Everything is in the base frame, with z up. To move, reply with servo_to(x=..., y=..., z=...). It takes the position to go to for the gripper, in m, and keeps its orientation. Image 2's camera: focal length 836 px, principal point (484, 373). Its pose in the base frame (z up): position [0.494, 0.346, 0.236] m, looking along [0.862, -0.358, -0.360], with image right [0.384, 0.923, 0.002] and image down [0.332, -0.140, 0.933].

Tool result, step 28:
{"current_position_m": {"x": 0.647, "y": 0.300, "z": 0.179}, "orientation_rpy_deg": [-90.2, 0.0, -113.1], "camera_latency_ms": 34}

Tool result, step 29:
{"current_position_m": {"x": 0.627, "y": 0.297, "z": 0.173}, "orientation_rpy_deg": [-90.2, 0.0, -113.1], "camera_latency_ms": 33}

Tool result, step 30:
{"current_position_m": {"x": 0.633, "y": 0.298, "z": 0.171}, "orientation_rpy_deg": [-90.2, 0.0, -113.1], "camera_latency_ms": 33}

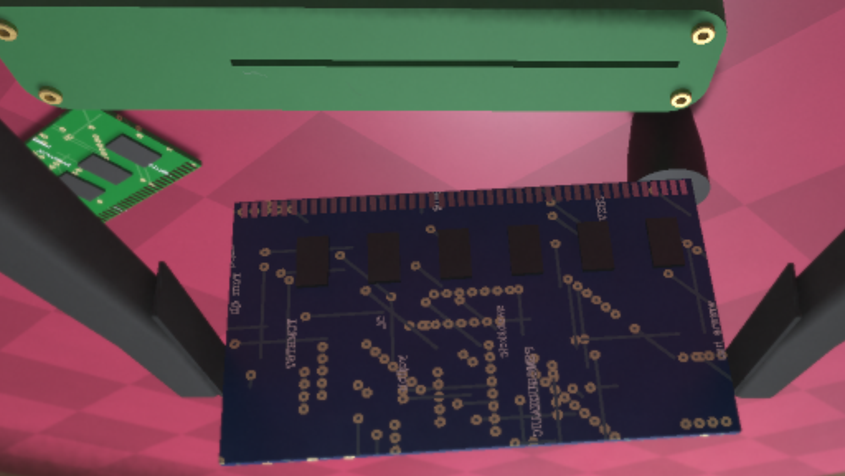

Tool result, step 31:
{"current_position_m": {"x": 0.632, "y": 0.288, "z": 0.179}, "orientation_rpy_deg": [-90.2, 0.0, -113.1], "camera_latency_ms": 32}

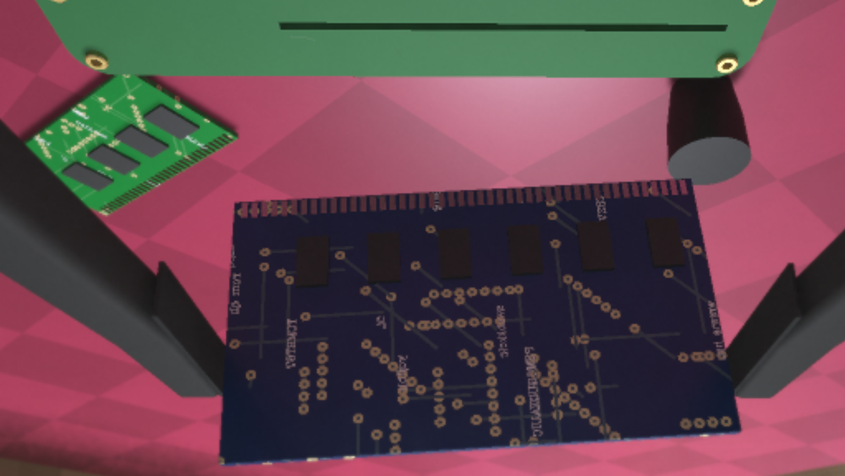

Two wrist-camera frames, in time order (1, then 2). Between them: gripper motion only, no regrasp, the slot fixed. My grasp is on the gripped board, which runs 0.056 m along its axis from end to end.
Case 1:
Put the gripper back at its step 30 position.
servo_to(x=0.633, y=0.298, z=0.171)

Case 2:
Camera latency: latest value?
32 ms
